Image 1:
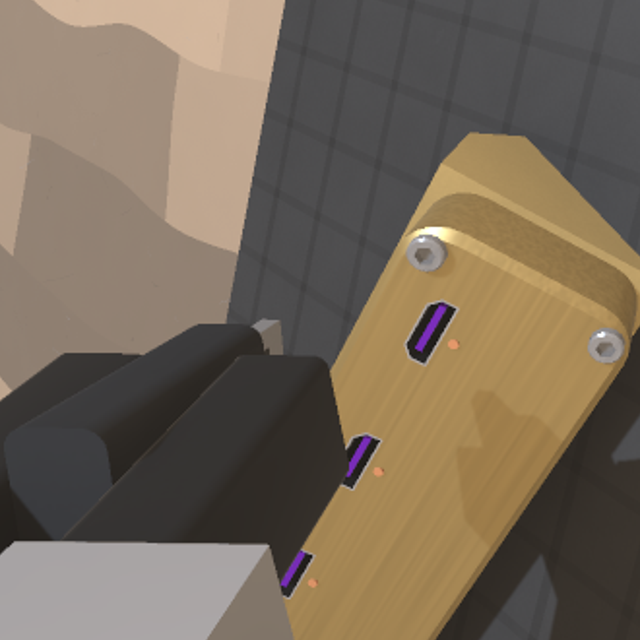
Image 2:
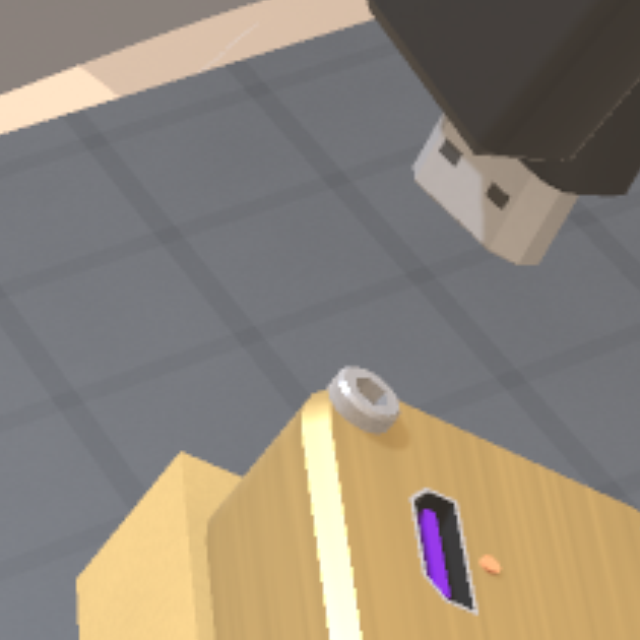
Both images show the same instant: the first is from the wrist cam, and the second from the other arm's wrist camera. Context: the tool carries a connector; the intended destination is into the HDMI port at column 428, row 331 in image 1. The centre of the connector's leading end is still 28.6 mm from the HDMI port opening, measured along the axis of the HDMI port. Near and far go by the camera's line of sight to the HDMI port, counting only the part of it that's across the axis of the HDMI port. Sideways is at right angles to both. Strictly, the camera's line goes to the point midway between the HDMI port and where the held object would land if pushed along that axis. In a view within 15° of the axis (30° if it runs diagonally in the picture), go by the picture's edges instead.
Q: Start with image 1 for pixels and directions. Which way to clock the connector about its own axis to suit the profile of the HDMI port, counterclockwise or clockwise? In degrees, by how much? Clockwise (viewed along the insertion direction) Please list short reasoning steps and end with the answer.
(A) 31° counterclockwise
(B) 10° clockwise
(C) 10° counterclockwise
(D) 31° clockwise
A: Across its leading end, its midline runs from (265, 318) to (274, 407)
Matched to the HDMI port, that would run from (291, 325) to (249, 400)
So it's rolled about 31° counterclockwise
Final answer: D
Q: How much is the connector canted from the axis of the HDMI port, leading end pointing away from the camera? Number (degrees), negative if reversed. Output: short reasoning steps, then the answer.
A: Leading end at (270, 363)
30 mm back along its center line: (115, 481)
If it were straight, that would be at (127, 521)
The difference has a component of 26.5 px closer to the camera
At about 6.62 px/mm, that's 26.5 / 6.62 = 4.0 mm
Its tail end leans asin(4.0 / 30) = 8° that way, so its leading end points farther from the camera
Final answer: +8
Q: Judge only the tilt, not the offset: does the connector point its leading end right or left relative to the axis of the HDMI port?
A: Right
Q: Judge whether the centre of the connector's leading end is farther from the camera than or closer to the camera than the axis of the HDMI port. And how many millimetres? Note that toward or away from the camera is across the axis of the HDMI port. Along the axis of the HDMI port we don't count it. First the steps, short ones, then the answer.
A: Image 1: leading end at (270, 363), HDMI port at (428, 331)
Image 2: leading end at (467, 217), HDMI port at (441, 546)
Let g be the gap along the axis, d the offset away from image 1's camera, and s the offset to the right in image 1
s ≈ -17.3 mm
In image 1 it looks 14.3 mm out along the axis: 0.61 g + 0.79 d + 0.07 s = 14.3
In image 2 it looks 22.0 mm out along the axis: 0.86 g - 0.46 d + 0.22 s = 22.0
Solving: g = 28.7 mm, d = -2.5 mm
Final answer: Closer, 2.5 mm
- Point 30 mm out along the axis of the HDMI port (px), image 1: (360, 440)
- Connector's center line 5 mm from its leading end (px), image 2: (495, 168)
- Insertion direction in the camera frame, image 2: [-0.63, 0.67, 0.41]
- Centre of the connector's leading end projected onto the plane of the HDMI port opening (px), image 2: (278, 443)
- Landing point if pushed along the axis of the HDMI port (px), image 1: (354, 270)
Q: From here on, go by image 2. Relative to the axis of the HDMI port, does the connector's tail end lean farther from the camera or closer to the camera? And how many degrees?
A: Farther, 4°
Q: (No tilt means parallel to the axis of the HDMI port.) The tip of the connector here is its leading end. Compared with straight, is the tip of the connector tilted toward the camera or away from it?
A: The tip is tilted 4° toward the camera.
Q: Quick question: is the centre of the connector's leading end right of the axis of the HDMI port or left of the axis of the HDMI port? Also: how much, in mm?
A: Left, 16.9 mm
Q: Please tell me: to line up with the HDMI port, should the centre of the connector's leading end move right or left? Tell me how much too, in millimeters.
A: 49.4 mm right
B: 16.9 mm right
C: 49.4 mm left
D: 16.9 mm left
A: B
